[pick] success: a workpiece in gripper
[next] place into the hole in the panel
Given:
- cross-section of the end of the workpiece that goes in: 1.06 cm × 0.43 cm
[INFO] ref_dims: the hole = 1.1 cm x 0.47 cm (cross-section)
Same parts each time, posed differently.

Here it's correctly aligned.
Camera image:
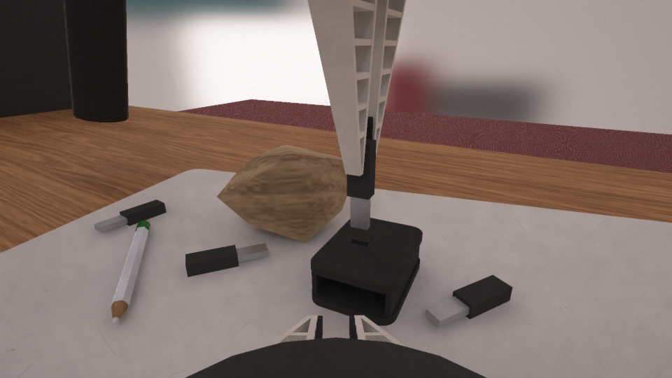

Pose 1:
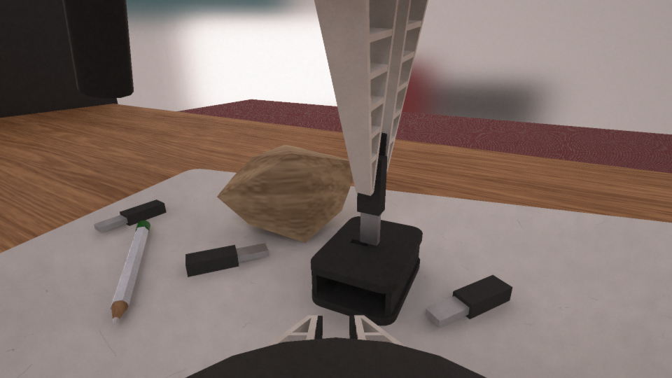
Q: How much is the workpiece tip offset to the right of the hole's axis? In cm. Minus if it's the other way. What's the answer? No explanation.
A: 0.59
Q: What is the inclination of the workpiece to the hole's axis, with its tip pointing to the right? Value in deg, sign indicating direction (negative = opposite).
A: 0
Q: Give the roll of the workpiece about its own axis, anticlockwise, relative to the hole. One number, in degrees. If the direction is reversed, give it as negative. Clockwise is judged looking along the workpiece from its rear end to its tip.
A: -1
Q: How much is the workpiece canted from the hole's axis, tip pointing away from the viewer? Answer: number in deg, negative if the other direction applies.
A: 0
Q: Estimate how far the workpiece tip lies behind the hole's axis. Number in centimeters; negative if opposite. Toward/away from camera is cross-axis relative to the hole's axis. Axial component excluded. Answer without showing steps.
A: -0.35

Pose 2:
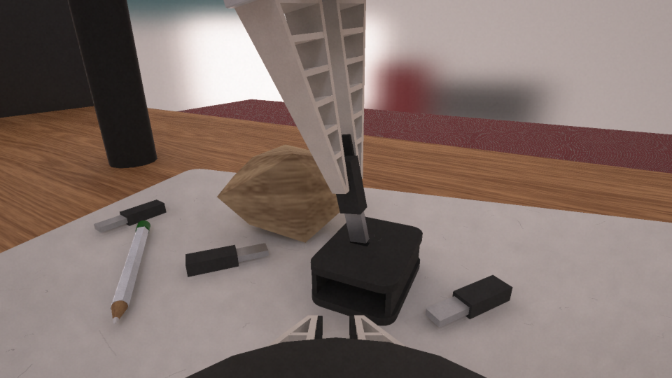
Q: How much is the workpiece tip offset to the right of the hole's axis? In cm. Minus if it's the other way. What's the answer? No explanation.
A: 0.00
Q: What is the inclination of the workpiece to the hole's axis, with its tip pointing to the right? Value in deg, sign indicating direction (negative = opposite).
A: 11
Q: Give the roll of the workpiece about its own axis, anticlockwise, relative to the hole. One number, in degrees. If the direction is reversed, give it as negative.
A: -3
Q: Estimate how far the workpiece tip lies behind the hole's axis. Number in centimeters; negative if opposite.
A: 0.01

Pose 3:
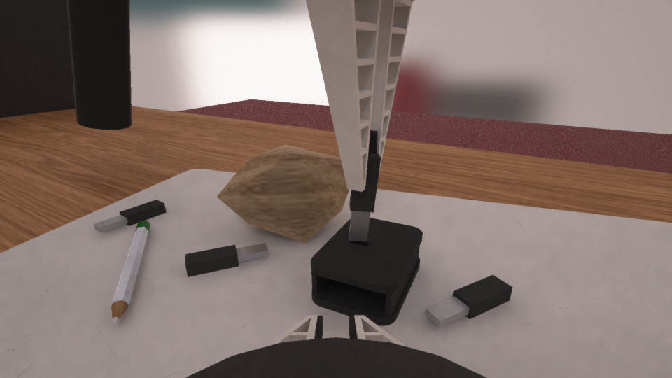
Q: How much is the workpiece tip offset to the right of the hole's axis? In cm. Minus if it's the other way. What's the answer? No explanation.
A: -0.13
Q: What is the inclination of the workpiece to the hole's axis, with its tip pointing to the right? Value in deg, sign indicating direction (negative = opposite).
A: -5
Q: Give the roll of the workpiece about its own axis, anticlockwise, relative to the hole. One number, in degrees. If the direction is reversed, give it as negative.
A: 27
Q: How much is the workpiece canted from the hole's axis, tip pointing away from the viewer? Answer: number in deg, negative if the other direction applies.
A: -2
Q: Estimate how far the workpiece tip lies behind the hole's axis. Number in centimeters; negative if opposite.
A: -0.11

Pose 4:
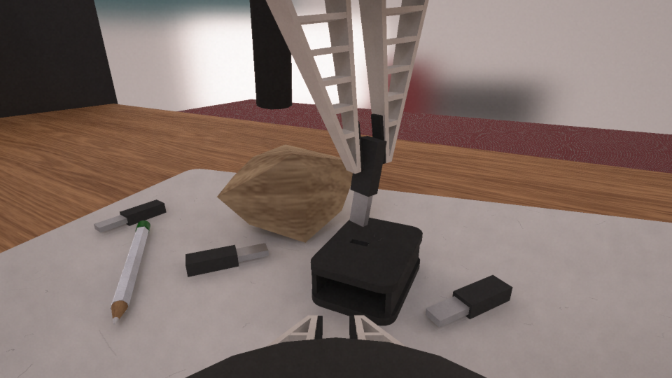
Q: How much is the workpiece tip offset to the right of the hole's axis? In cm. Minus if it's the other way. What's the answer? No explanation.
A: -0.10
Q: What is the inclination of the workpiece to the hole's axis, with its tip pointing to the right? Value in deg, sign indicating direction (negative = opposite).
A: -8
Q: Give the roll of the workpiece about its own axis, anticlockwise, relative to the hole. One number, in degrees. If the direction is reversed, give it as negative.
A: -15
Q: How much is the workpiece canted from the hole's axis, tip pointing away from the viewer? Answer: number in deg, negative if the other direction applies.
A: -2
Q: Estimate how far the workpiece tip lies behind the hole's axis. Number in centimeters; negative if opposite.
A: 0.68

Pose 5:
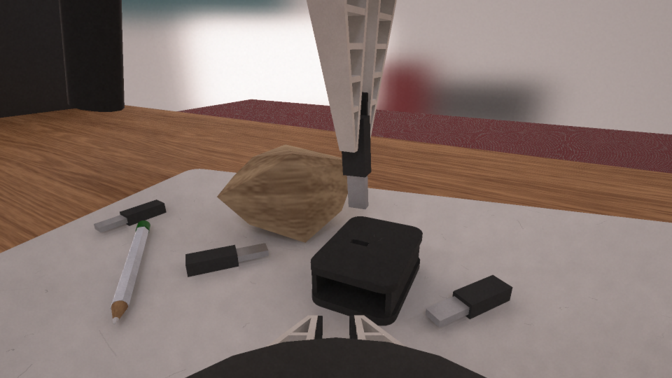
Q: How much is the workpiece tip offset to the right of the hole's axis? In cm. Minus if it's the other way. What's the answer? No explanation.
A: -0.11
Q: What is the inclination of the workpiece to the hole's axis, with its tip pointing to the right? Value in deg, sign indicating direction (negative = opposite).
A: 3
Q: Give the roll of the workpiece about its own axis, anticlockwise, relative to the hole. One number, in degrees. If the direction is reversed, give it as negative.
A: 0
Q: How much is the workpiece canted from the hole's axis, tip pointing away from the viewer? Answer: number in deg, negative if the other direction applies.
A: 0
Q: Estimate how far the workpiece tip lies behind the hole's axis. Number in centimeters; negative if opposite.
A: 0.10

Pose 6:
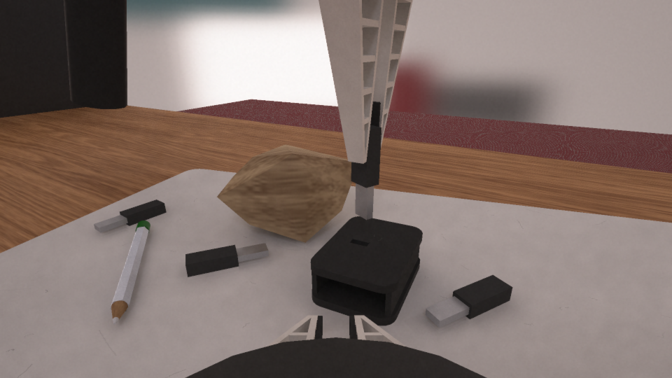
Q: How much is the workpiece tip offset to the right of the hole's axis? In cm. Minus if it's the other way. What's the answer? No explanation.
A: 0.20
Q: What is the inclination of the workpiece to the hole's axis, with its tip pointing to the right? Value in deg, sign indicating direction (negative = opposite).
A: 0
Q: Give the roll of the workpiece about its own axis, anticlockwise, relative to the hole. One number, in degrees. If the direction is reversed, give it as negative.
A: -29
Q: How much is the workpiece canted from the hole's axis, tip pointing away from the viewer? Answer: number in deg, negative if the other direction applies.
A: -1
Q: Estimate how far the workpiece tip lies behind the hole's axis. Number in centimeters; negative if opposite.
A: -0.05

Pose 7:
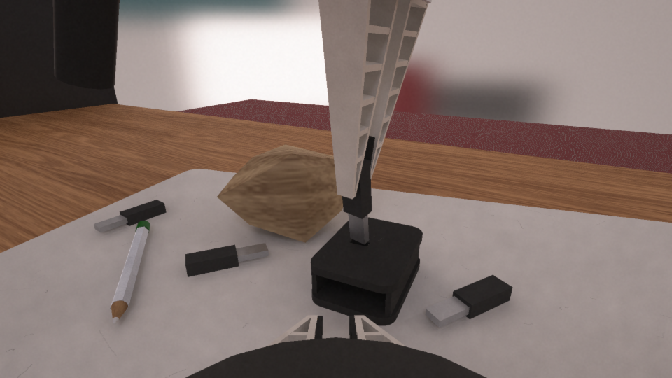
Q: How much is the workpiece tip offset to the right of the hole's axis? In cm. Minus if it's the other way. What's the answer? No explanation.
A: -0.01
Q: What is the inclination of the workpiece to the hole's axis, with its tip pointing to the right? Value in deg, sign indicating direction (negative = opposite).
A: 4
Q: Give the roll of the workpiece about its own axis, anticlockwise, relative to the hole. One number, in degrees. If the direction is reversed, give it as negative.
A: -15
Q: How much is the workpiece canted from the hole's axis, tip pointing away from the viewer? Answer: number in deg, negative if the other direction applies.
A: 9
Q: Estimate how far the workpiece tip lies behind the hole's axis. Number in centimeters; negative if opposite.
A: -0.14
